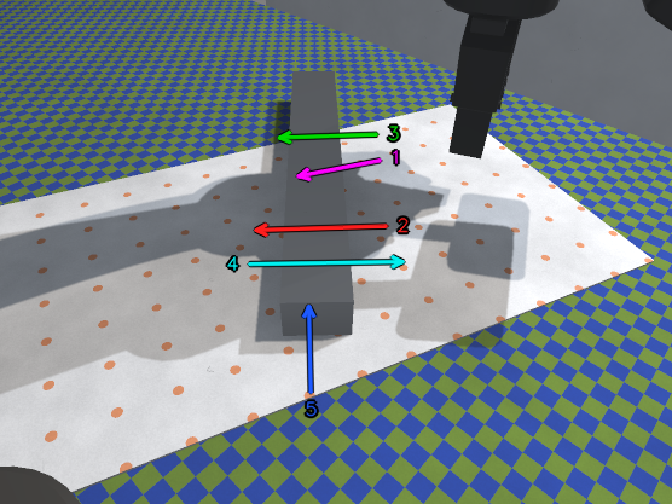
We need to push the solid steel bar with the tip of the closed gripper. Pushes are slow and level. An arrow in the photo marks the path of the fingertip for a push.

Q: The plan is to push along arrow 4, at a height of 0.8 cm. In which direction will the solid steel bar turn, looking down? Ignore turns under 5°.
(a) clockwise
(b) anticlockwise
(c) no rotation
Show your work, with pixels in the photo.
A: The push goes from [249, 264] to [402, 261].
In the photo, it goes mostly right.
The center of mass is at [315, 170]. Projected to the push's height, it's at [315, 175].
The push's line passes below the center of mass.
Pushing right, below the center of mass, turns it counterclockwise.
Answer: b
